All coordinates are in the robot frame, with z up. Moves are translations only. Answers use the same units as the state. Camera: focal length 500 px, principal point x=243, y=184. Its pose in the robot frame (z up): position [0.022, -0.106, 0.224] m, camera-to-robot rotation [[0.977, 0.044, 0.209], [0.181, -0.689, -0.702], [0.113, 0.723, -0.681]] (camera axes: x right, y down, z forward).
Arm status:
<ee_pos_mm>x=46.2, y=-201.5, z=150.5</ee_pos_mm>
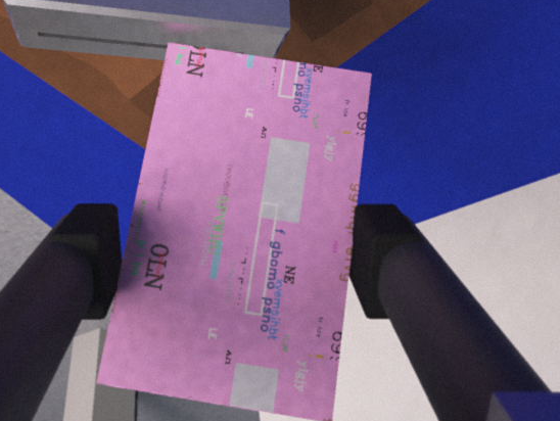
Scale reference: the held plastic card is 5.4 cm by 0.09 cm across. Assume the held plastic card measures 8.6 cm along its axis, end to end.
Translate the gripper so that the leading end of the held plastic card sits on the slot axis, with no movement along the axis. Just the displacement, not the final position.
x=-32.1, y=-8.8, z=-4.7
